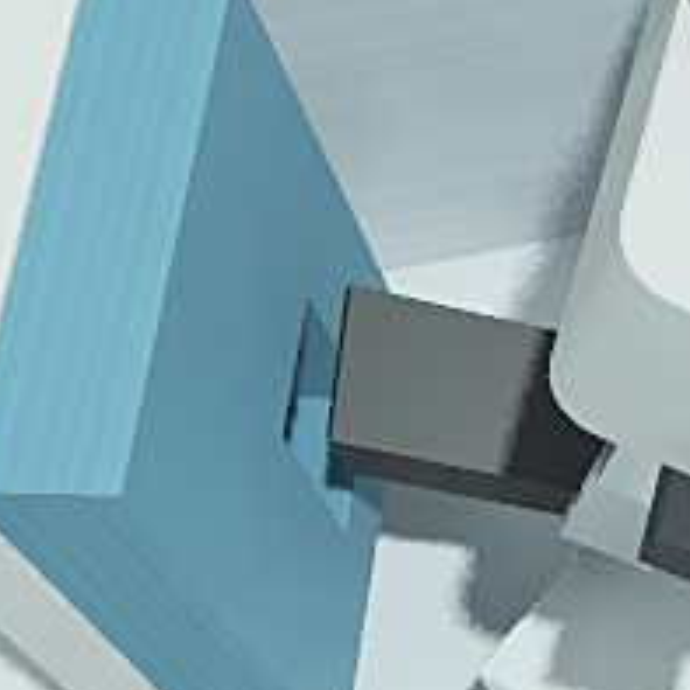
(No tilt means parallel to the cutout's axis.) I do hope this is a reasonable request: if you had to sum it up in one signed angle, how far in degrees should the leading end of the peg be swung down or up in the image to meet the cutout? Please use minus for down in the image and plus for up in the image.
-11°

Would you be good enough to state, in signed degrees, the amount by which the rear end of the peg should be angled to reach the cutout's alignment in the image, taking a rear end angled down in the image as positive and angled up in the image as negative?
-11°

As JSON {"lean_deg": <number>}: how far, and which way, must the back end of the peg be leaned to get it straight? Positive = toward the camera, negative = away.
{"lean_deg": 13}

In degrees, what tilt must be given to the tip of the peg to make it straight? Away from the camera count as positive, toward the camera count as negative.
+13°

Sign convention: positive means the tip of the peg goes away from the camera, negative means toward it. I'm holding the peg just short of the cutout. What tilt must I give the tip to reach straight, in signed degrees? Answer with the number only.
13

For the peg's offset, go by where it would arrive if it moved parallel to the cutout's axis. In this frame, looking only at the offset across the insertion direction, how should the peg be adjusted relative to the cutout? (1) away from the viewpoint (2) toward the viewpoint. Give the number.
1

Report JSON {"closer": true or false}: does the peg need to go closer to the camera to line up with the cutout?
{"closer": false}

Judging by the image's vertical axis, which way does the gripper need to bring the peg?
Down

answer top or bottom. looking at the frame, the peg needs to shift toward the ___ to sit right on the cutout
bottom

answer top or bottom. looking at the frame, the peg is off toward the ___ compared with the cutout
top
